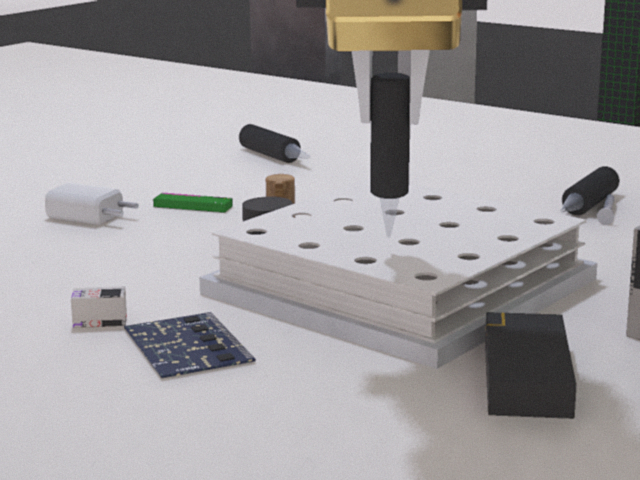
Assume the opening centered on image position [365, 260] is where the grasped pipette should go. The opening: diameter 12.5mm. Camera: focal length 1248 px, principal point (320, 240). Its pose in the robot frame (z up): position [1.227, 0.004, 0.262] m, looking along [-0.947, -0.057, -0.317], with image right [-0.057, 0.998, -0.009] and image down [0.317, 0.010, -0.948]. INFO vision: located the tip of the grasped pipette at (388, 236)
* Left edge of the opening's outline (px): (353, 260)
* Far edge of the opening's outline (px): (365, 256)
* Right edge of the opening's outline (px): (377, 260)
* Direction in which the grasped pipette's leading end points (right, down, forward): [0.01, 0.92, 0.39]
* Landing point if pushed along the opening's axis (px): (388, 252)
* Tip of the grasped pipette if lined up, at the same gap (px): (365, 244)
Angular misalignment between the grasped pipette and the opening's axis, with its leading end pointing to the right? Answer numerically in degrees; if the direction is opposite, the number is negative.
0
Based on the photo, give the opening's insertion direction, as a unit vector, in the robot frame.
[0.00, 0.00, -1.00]
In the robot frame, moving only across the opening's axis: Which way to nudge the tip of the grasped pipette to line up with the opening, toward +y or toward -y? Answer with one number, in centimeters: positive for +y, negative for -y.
-1.2
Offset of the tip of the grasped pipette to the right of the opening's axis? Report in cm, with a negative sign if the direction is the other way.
1.3
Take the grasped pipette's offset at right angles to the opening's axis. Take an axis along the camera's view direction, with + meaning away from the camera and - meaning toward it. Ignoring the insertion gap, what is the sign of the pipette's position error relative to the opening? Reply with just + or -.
+
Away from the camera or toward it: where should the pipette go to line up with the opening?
Toward it
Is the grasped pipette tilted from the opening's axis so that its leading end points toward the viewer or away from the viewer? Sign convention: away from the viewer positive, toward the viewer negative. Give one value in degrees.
4
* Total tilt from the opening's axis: 4°
